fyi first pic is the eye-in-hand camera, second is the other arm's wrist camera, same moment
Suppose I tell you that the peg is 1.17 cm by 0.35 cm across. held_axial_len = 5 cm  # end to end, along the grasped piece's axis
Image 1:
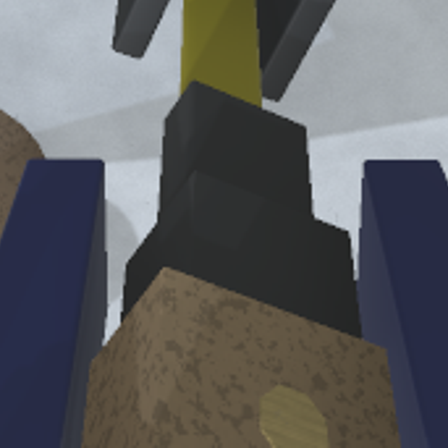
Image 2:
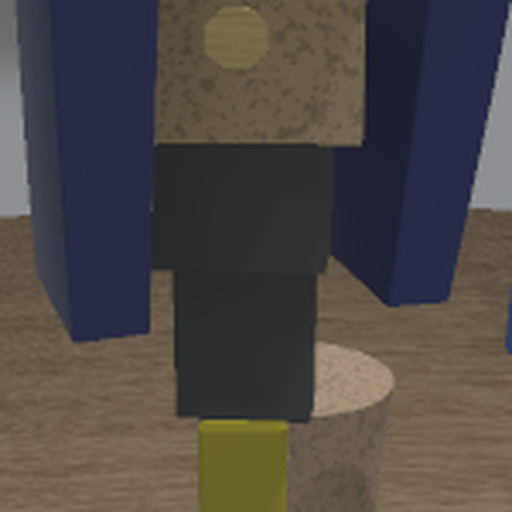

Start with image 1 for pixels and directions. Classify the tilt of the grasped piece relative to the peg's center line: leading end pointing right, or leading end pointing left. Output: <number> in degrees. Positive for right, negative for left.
1

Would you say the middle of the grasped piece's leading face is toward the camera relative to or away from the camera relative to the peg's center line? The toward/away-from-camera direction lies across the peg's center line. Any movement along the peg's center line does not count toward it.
toward

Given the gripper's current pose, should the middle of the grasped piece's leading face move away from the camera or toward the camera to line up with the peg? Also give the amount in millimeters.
away, 5.3 mm

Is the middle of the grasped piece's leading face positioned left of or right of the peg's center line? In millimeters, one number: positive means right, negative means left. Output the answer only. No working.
1.7

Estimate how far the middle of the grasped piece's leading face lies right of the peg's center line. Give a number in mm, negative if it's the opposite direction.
1.7

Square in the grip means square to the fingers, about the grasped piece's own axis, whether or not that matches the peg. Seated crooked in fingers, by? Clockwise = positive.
+28°

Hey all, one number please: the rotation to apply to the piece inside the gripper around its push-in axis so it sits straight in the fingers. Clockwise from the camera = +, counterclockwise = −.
-28°

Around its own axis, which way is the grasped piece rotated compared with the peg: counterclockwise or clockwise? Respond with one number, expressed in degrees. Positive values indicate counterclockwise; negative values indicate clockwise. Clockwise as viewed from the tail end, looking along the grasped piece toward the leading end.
-7

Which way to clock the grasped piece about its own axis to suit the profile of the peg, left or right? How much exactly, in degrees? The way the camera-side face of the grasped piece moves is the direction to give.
left, 7 degrees

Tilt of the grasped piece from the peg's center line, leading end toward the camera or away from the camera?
toward

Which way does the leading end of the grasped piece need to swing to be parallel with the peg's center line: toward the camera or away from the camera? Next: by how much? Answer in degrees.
away, 2 degrees

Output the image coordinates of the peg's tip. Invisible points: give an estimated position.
(221, 135)

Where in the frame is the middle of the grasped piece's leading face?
(235, 122)

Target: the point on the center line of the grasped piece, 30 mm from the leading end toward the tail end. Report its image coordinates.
(237, 338)

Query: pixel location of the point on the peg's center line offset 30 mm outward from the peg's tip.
(224, 335)

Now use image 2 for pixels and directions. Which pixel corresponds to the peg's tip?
(242, 420)

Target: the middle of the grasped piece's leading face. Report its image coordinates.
(246, 410)

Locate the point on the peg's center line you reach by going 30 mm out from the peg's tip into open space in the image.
(242, 189)

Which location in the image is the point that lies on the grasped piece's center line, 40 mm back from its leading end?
(246, 78)

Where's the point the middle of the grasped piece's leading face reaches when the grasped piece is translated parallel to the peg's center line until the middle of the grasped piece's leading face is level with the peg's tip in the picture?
(246, 437)

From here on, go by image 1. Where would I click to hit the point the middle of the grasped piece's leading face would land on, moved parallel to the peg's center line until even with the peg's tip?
(234, 103)

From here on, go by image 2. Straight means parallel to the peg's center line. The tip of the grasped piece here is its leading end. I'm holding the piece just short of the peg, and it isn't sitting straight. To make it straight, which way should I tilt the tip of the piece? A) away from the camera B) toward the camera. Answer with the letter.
A

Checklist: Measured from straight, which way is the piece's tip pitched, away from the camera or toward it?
The tip is pitched 2° toward the camera.
